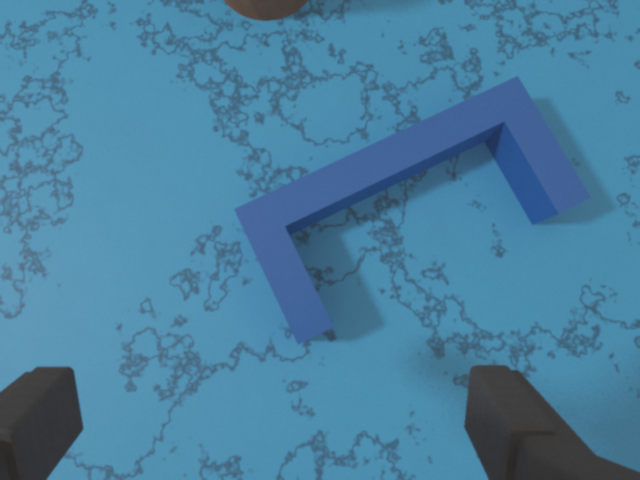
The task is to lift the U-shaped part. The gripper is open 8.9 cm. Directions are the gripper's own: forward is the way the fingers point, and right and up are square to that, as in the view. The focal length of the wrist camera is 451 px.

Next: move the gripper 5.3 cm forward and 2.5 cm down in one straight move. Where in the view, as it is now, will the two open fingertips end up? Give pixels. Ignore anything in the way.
(164, 368) and (413, 367)

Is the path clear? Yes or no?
Yes
